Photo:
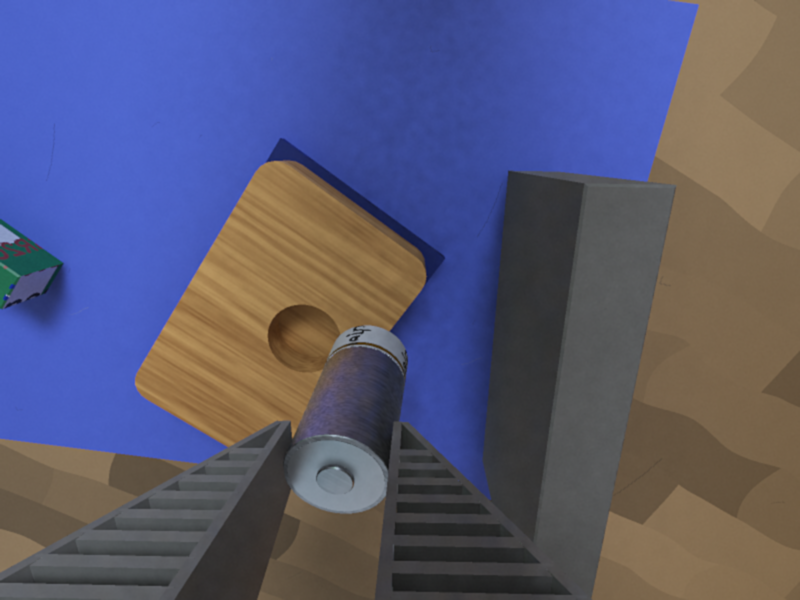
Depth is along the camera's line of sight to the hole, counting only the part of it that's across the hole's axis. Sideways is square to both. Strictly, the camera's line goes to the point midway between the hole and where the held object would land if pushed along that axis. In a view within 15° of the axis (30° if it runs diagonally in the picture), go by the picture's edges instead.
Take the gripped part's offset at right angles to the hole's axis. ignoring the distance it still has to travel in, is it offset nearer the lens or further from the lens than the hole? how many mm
nearer the lens, 10.8 mm

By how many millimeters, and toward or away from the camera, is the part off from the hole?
10.8 mm toward the camera.

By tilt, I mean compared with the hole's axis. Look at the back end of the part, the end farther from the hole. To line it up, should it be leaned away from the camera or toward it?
Toward it

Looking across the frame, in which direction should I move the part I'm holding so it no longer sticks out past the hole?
To the left.

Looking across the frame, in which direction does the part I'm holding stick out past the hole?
To the right.
